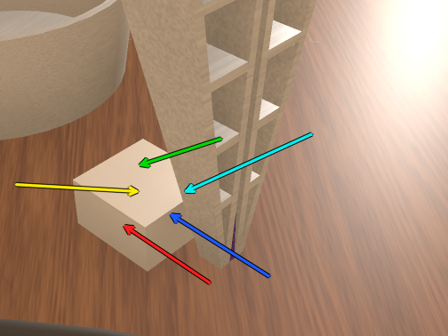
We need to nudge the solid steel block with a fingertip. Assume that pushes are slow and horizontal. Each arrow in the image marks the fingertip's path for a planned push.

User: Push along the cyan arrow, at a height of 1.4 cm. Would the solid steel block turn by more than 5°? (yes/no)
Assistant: yes
